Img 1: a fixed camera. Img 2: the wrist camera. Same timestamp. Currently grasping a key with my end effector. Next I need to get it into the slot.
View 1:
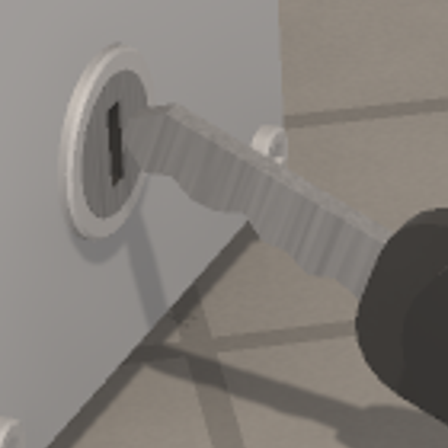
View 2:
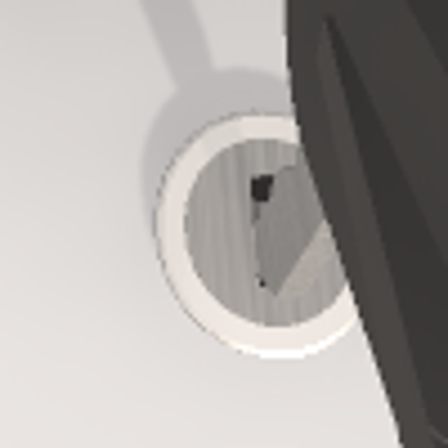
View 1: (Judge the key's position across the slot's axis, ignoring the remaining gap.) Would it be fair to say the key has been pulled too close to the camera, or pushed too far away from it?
pulled
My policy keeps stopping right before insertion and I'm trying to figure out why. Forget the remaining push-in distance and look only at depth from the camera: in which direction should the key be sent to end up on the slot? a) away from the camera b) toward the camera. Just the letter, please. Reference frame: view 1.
a
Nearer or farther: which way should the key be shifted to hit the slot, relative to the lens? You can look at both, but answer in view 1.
Farther
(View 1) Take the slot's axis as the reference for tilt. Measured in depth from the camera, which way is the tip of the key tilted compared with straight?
Toward the camera
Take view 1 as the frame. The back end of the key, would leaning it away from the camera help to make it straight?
No
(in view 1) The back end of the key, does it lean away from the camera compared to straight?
Yes
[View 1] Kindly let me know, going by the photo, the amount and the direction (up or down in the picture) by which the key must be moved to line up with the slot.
Down, 2 mm
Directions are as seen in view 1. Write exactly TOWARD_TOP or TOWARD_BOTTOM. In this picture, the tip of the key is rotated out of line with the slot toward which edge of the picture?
TOWARD_TOP
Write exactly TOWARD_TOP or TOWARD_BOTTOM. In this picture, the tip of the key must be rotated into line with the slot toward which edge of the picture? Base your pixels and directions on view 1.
TOWARD_BOTTOM
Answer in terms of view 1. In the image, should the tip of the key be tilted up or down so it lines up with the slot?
down
